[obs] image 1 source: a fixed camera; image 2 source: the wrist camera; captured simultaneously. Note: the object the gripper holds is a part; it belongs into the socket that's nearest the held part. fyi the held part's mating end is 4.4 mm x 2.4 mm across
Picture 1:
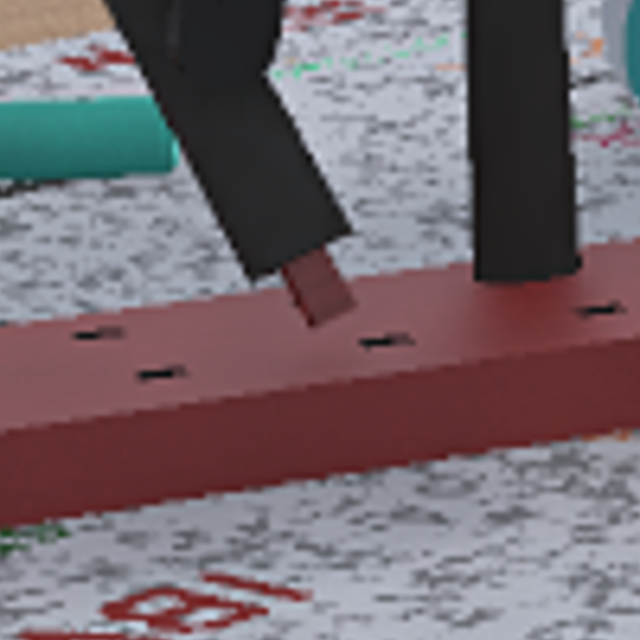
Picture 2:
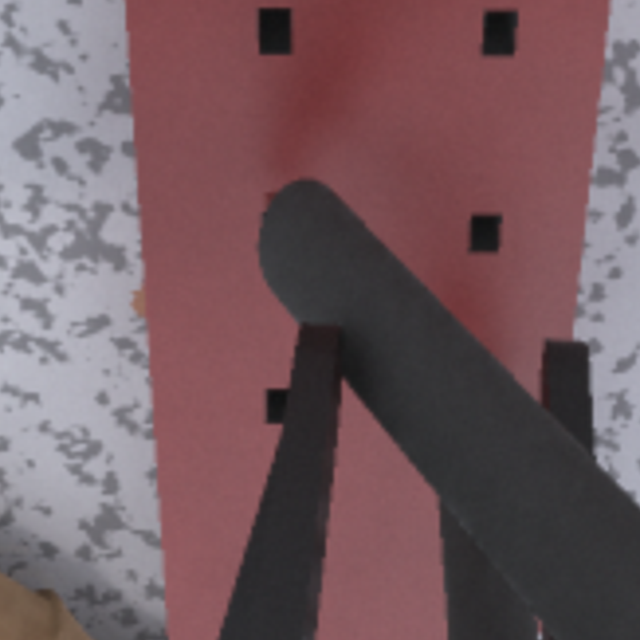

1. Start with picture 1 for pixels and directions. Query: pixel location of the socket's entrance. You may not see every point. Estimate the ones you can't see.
[385, 341]
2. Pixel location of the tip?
[334, 318]
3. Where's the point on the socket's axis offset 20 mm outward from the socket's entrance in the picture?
[373, 131]
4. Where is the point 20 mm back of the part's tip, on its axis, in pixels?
[233, 128]
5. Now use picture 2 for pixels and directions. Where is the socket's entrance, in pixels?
[277, 233]
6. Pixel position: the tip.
[278, 213]
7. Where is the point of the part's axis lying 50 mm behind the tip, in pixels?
[575, 548]
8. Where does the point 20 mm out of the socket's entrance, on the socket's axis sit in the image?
[265, 416]
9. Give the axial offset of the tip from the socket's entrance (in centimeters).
0.27 cm
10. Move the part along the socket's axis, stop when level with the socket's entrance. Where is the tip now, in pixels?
[279, 192]
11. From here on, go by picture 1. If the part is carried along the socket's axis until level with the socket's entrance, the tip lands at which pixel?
[336, 347]
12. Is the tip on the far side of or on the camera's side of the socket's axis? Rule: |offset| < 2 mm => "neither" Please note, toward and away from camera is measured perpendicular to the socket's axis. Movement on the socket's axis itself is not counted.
neither
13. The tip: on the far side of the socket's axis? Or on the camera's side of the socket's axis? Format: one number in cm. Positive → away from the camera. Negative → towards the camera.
-0.13
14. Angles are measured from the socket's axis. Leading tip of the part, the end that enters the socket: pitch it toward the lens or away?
Away
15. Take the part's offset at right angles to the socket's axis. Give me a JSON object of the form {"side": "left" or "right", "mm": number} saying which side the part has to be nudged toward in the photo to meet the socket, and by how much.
{"side": "right", "mm": 4.5}
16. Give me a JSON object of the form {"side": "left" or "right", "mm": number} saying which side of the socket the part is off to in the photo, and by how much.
{"side": "left", "mm": 4.5}
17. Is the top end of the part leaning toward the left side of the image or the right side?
Left side
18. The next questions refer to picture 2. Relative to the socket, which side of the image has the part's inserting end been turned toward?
Left
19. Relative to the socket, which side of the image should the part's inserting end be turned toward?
Right
